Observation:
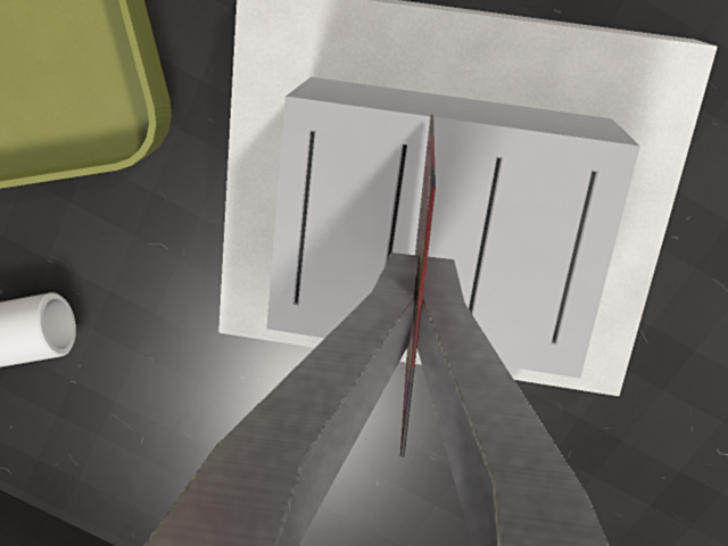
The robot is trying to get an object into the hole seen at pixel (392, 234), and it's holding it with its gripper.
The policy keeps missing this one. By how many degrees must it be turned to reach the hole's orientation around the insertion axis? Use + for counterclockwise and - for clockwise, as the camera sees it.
-2°
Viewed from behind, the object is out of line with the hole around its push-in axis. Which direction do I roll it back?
Clockwise
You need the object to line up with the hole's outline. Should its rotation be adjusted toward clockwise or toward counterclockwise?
It should be adjusted toward clockwise.
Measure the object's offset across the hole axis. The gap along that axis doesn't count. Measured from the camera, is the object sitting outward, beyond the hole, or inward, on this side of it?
Inward
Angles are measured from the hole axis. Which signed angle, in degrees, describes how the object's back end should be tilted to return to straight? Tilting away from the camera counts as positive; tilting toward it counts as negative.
+2°
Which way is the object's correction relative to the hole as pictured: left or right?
Left
